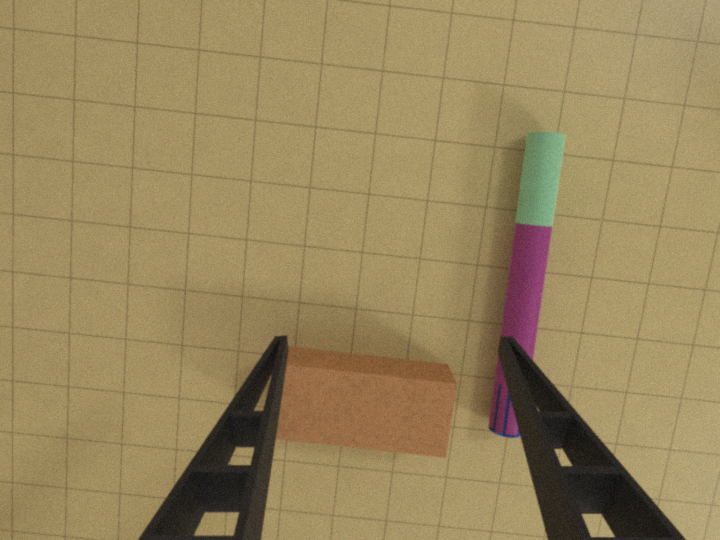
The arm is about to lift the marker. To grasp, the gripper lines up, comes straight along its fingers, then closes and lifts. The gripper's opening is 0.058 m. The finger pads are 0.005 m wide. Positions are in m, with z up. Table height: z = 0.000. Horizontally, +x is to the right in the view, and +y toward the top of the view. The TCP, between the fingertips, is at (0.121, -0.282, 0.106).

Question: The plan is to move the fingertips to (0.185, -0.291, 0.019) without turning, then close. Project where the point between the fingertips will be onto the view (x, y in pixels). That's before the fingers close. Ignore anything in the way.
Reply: (524, 305)

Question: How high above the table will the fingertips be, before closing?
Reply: 0.019 m

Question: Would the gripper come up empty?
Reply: Yes.

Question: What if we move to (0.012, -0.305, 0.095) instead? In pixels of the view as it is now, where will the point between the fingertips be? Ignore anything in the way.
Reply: (31, 405)

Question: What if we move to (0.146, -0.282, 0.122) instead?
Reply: (498, 363)

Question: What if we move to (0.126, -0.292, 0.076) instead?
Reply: (401, 343)
